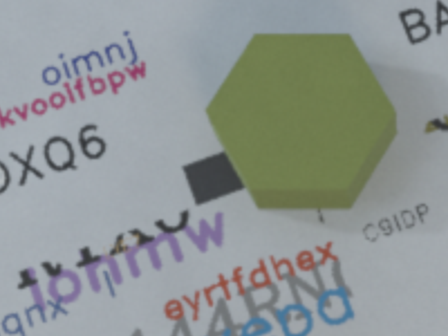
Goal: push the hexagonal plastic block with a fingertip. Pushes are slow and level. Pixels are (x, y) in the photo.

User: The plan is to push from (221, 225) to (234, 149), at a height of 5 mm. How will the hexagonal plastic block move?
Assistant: It slides, and turns clockwise by about 15° (seen from above).

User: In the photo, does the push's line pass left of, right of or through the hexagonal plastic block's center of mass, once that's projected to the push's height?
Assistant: Left of it

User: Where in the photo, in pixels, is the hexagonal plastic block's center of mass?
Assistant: (303, 122)

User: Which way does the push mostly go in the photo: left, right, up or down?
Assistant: up
